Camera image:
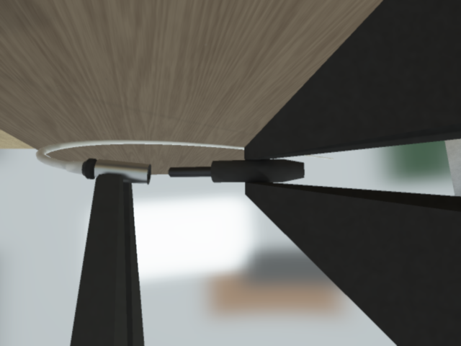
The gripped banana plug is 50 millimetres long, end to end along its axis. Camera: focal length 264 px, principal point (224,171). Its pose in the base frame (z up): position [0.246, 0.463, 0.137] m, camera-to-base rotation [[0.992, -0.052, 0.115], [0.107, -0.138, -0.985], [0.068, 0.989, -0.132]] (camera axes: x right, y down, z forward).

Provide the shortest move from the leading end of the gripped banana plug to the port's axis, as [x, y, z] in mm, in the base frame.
[-0.2, -0.3, 1.6]

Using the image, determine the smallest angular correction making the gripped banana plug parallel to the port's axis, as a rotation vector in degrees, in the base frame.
[3, -4, -20]

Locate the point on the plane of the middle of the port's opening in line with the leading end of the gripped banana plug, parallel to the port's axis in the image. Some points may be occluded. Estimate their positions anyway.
(149,170)

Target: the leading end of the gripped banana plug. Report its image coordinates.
(169,172)

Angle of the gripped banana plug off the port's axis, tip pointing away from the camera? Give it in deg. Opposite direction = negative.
+20

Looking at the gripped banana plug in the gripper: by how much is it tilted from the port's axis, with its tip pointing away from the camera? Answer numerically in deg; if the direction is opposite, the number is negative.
+20

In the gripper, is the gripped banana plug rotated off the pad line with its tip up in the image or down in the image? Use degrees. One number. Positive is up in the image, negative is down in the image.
0

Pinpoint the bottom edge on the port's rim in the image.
(148,180)

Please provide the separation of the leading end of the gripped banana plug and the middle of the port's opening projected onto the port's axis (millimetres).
7.8 mm

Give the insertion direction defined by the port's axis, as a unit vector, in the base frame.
[-0.99, 0.00, -0.15]

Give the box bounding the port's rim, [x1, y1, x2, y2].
[147, 168, 150, 180]

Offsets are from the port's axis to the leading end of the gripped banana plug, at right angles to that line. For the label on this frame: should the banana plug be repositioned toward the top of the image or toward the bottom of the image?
Bottom

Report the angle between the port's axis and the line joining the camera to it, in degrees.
80°

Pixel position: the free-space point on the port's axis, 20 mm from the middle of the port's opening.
(200,179)

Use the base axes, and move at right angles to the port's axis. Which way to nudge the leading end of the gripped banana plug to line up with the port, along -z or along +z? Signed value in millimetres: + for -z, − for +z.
-1.6

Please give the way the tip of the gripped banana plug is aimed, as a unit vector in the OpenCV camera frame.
[-0.97, 0.02, 0.24]

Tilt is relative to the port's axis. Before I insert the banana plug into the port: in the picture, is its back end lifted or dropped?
Lifted

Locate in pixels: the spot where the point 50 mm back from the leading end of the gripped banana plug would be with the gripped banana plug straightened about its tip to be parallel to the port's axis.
(293,184)

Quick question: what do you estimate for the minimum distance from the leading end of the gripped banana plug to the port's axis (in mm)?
1.6 mm
